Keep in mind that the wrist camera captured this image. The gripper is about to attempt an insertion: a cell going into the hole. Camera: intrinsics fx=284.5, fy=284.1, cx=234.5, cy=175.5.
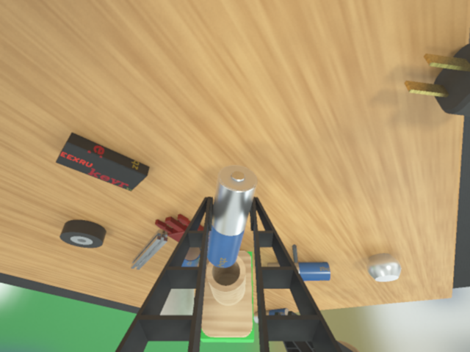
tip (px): (222, 254)
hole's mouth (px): (226, 271)
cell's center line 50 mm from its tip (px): (232, 203)
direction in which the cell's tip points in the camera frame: [-0.15, 0.75, 0.65]
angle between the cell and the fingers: 87°
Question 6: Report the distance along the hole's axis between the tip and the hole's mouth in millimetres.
Unclear at this size: about 51 to 77 mm. A closer look would settle it.
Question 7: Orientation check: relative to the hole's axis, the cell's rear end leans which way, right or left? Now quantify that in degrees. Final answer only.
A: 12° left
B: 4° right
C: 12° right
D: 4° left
C
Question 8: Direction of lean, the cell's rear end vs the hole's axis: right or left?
right
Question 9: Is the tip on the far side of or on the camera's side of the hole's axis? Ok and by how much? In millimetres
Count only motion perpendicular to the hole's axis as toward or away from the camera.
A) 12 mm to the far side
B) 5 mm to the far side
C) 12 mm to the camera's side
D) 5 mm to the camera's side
D
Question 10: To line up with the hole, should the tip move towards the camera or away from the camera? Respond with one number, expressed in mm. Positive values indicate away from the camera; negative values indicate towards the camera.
5
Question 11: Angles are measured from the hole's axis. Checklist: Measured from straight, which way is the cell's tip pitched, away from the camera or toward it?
The tip is pitched 11° toward the camera.
